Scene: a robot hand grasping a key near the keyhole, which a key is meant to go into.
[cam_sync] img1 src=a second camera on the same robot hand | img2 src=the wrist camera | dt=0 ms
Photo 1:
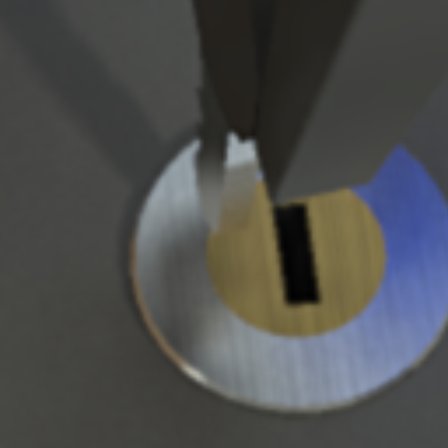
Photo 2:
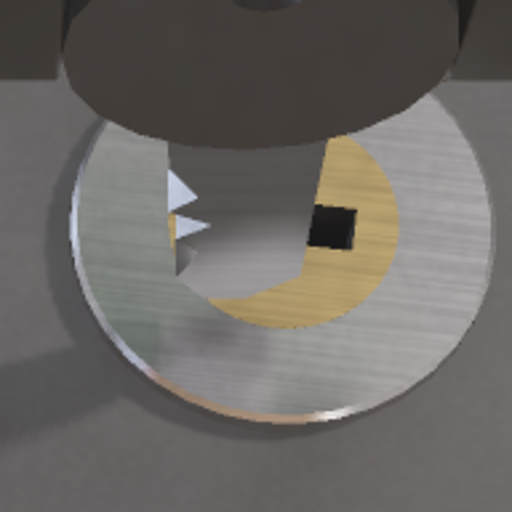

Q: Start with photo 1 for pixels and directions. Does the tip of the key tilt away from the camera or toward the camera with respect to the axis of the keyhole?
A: Toward

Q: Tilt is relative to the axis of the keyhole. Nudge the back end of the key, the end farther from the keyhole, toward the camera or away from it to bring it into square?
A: Toward the camera

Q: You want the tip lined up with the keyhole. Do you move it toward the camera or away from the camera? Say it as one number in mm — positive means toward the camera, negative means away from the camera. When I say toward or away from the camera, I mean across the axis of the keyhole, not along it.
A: 2

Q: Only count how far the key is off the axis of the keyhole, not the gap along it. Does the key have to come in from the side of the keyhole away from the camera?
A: Yes

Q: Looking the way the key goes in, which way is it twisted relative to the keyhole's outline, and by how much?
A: Counterclockwise, 7°

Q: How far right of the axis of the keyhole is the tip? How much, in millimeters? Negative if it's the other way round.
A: -7

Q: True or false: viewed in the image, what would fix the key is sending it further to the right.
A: True

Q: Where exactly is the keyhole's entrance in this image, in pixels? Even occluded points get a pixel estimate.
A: (295, 254)

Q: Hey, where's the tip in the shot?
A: (216, 202)

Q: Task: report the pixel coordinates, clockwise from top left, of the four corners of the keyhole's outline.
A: (270, 206), (306, 202), (321, 303), (285, 307)

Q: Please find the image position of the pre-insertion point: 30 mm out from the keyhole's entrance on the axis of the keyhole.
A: (335, 66)

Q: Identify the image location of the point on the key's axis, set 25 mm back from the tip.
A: (238, 26)

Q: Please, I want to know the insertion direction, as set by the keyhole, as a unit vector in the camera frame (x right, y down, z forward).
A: [0.05, 0.27, 0.96]

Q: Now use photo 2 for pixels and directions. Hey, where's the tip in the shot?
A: (224, 278)

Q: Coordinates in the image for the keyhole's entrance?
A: (283, 222)

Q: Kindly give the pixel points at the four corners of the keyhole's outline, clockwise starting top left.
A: (215, 192), (357, 209), (352, 251), (209, 234)

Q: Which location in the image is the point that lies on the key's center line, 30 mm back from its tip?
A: (259, 15)

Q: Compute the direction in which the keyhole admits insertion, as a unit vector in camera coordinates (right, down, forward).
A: [0.02, 0.24, 0.97]

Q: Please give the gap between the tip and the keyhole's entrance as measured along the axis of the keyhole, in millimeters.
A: 4 mm

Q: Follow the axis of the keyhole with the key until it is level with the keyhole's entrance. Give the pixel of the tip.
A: (218, 306)

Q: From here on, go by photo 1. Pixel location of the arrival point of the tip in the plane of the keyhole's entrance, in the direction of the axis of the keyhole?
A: (214, 224)
